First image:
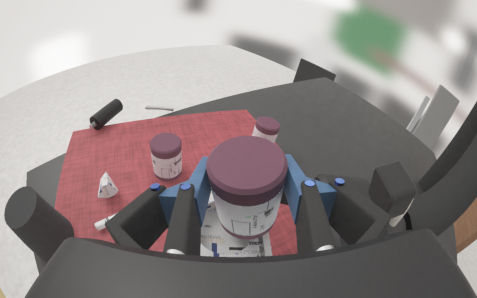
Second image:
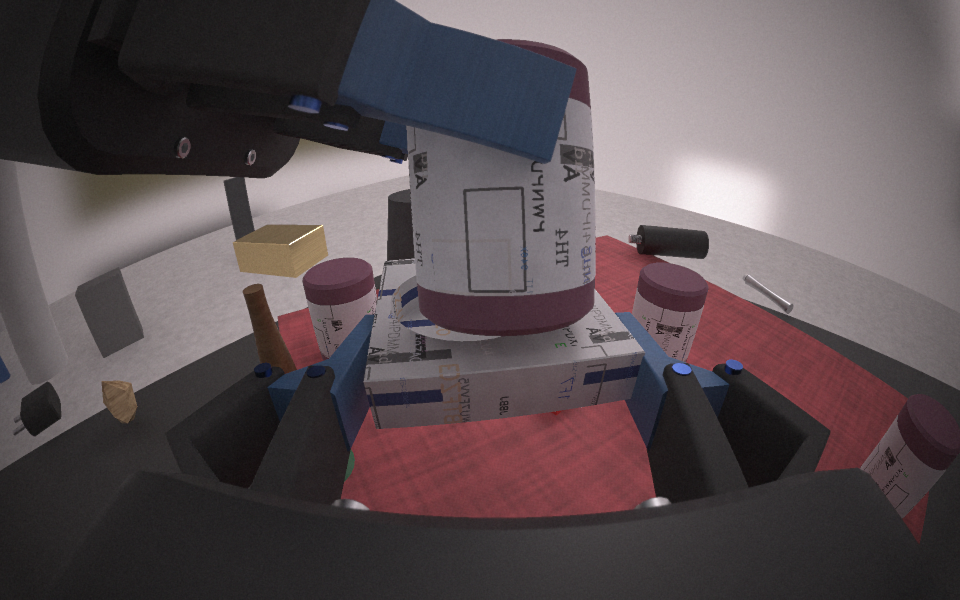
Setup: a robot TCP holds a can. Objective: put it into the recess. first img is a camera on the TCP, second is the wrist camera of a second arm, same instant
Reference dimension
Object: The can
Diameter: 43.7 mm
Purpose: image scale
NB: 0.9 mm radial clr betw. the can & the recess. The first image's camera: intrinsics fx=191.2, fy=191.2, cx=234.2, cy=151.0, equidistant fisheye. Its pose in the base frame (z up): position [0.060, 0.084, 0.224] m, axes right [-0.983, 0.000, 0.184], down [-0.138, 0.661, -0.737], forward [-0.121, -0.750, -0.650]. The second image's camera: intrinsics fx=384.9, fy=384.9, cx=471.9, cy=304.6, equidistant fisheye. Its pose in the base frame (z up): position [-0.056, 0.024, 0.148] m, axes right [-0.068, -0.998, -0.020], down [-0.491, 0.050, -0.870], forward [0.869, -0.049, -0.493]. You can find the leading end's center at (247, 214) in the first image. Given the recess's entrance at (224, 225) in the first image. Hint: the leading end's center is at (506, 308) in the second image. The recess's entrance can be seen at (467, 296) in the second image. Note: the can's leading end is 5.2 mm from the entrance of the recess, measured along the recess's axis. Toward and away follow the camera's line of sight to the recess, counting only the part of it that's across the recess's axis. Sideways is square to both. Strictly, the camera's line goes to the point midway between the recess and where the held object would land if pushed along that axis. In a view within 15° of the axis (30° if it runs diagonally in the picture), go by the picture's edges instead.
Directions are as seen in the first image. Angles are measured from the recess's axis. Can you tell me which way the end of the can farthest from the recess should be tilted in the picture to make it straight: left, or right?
Right

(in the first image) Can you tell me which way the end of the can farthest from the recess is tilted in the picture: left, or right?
Left

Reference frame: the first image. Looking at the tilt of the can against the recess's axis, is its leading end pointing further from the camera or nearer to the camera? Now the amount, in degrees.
Further, 6.3 degrees

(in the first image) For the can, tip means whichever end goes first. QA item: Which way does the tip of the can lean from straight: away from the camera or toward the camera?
The tip leans 6.3° away from the camera.

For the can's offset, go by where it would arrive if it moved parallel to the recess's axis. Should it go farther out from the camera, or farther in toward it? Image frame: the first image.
Farther in toward the camera, 15 mm.

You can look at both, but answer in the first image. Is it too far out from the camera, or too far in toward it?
Too far out from the camera, 15 mm.

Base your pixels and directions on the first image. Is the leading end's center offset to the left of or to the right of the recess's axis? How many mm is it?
Right, 12 mm

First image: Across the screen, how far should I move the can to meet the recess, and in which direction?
12 mm to the left
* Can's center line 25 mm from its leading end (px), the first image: (247, 196)
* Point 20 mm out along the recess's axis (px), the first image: (229, 212)
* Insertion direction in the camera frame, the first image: [-0.20, 0.74, 0.65]
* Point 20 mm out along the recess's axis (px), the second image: (465, 231)
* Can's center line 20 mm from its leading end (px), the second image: (504, 228)
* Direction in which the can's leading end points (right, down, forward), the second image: [0.05, 0.96, 0.27]
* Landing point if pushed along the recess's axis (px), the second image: (506, 325)
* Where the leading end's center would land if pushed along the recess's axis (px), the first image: (245, 217)
